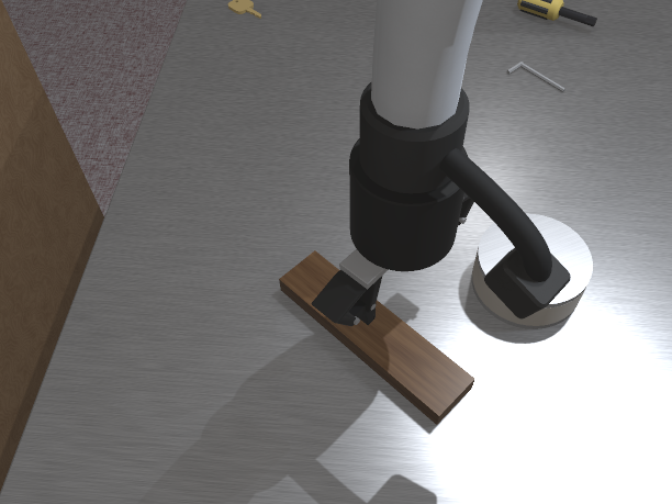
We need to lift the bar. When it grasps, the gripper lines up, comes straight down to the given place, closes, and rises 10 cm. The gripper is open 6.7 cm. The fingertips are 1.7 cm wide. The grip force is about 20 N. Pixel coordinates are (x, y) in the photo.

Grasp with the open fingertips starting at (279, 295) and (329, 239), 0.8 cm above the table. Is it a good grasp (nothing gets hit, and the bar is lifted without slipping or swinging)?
Yes.
